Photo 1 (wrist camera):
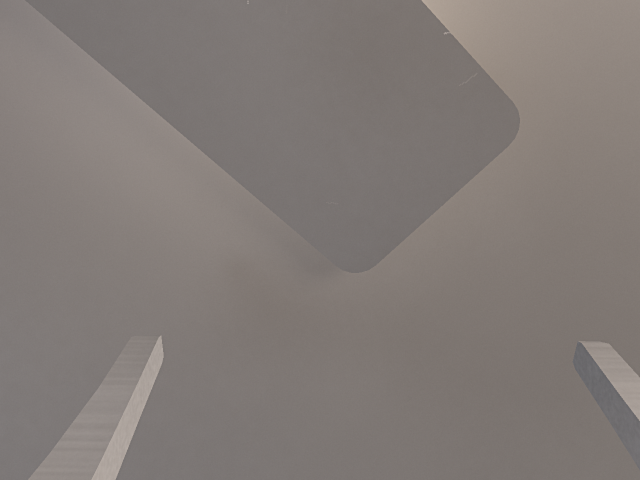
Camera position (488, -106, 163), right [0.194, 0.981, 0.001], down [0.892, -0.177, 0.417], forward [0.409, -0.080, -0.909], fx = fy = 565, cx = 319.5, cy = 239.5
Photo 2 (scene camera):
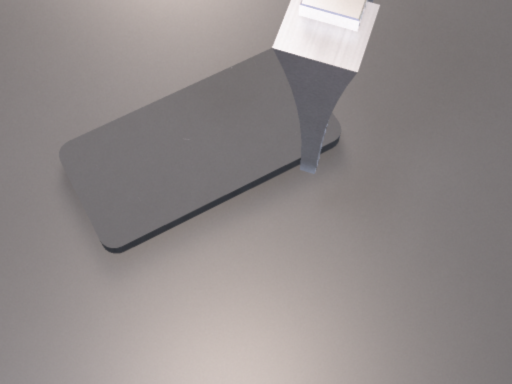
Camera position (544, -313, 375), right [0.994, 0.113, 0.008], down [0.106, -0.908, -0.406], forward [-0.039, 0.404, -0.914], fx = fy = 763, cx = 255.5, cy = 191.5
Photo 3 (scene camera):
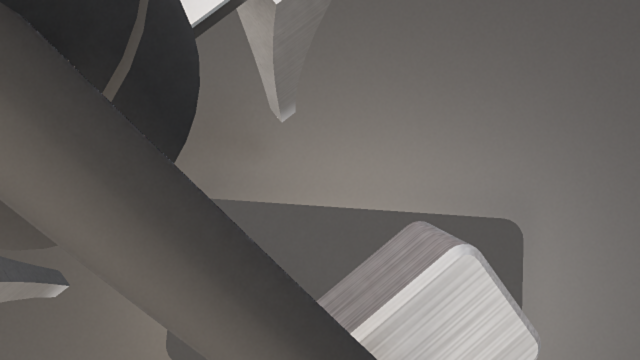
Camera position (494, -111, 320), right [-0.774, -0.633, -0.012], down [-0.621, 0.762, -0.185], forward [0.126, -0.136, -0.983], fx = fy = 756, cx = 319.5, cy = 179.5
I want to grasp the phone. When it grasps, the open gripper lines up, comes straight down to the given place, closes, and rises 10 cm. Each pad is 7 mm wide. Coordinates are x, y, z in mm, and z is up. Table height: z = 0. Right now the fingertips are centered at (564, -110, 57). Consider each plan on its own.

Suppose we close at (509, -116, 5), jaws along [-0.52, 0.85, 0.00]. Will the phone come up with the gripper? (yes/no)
yes

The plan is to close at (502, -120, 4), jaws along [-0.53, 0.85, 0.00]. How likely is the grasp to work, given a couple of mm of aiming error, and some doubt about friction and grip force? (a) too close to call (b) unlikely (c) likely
c

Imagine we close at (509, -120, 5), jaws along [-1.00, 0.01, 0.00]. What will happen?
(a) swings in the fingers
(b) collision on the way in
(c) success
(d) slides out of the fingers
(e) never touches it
b

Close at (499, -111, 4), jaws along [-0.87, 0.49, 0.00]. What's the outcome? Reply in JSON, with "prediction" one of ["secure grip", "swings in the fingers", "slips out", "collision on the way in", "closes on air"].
{"prediction": "collision on the way in"}

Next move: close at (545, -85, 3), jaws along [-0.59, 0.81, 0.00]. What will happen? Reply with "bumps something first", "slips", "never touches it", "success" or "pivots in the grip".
success

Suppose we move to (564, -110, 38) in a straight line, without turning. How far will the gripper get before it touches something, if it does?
All the way

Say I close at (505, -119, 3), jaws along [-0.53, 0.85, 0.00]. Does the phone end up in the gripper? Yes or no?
Yes

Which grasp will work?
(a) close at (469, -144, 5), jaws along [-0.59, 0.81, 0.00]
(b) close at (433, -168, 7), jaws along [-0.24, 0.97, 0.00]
(a)

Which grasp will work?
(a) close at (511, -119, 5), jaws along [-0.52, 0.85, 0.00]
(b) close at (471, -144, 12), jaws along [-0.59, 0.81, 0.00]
(a)
